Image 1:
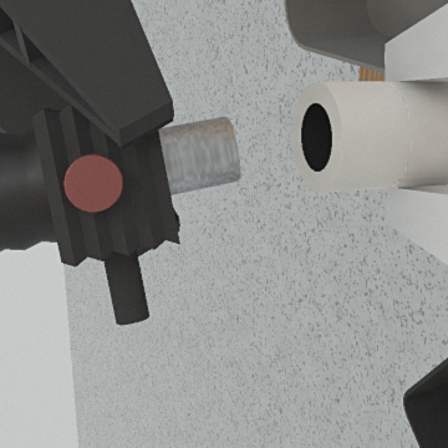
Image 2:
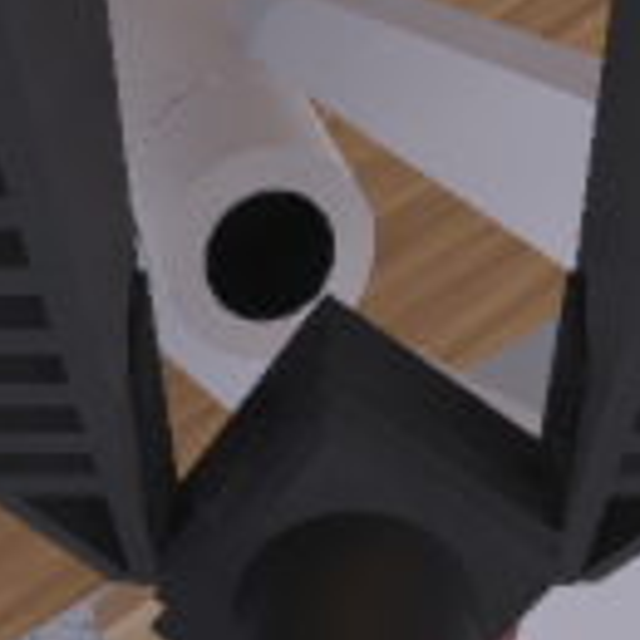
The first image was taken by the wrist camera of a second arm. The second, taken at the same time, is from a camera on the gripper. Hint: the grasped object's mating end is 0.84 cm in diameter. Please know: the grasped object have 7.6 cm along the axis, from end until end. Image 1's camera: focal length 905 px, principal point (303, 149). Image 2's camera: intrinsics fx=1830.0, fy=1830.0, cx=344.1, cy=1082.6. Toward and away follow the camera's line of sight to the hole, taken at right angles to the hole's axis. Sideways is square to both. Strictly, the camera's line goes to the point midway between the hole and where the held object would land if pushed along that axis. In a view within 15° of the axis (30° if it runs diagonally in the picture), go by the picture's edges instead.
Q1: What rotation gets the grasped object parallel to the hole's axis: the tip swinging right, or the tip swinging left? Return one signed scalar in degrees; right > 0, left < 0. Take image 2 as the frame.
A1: -14
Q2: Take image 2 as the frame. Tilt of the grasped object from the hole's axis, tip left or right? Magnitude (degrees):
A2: Right, 14°
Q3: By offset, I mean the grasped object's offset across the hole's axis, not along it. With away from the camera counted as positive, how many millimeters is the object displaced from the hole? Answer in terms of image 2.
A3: 3.4 mm
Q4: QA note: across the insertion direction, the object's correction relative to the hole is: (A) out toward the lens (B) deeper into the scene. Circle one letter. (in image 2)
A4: A
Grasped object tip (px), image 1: (233, 148)
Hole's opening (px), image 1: (316, 137)
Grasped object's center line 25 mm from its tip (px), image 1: (29, 188)
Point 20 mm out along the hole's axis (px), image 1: (174, 142)
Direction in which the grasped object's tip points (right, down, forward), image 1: [0.96, -0.19, 0.22]
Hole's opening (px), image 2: (270, 257)
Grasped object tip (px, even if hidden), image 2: (354, 395)
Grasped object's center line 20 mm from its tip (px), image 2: (355, 585)
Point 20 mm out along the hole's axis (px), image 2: (348, 416)
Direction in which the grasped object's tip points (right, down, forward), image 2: [0.00, -0.79, 0.61]
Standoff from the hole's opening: 13.5 mm
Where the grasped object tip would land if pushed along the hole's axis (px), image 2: (301, 291)
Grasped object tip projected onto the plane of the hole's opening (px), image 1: (328, 144)
